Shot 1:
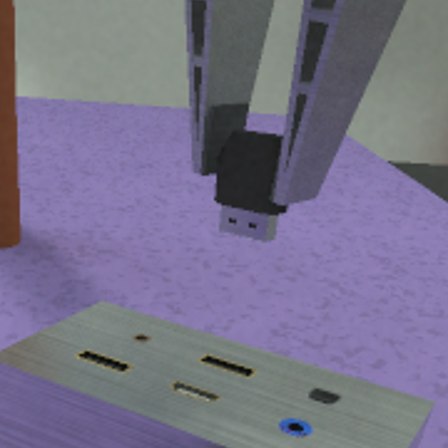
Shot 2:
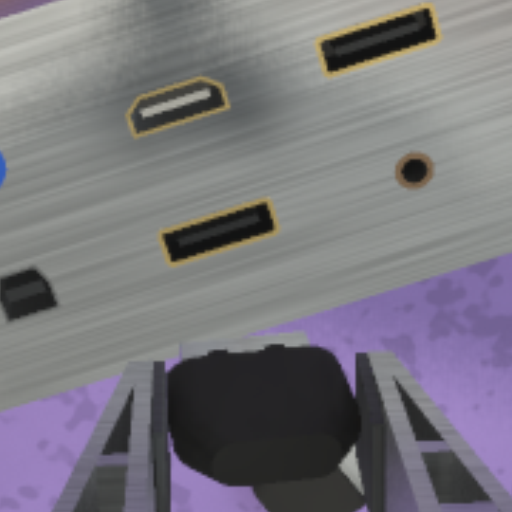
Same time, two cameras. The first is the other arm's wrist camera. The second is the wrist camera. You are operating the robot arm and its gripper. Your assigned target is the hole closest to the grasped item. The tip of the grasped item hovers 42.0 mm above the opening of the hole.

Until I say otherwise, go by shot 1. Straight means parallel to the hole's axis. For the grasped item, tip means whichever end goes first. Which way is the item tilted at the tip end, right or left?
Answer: Right

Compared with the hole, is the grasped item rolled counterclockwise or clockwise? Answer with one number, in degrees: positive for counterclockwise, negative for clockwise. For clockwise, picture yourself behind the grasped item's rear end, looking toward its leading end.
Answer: -15.1

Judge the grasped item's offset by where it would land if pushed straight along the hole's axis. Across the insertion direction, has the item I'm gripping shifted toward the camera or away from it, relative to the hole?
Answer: It has shifted toward the camera.

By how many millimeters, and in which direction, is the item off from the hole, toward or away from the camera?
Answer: 1 mm toward the camera

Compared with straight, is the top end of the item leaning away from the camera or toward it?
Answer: Away

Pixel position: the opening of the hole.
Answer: [227, 365]

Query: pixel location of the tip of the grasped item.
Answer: [246, 235]

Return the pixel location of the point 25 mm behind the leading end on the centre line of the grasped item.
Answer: [258, 137]

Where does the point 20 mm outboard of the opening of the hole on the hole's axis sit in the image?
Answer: [236, 307]

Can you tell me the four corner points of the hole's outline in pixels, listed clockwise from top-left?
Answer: [199, 360], [207, 355], [255, 370], [248, 376]

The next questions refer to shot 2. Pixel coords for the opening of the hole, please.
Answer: [218, 232]

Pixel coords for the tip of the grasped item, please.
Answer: [242, 351]

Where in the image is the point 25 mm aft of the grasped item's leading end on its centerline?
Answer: [275, 455]

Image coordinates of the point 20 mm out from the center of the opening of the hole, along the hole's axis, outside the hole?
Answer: [230, 287]

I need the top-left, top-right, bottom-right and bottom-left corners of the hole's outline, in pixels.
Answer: [161, 234], [266, 201], [275, 230], [171, 262]

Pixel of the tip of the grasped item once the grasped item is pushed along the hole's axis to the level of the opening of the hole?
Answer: [216, 225]

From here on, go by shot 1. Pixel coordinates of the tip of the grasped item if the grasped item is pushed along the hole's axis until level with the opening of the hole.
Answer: [225, 367]

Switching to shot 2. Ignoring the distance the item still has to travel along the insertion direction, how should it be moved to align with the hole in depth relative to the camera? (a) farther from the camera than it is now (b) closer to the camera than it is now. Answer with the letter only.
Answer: a

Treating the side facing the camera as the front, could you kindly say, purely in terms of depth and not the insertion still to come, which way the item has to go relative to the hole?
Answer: Toward the back
